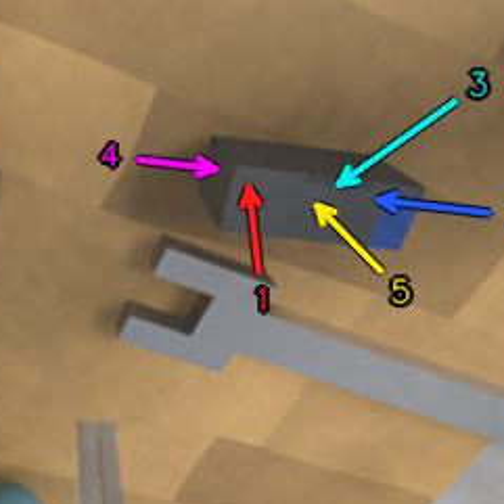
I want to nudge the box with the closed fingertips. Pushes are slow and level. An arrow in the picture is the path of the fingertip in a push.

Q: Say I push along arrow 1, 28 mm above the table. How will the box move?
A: It slides, and turns clockwise by about 30° (seen from above).

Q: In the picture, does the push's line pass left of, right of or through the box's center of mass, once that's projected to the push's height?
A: Left of it

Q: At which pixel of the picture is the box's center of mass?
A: [301, 190]

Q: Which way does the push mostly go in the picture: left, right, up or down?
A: up

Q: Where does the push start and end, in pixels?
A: From [258, 271] to [248, 188]
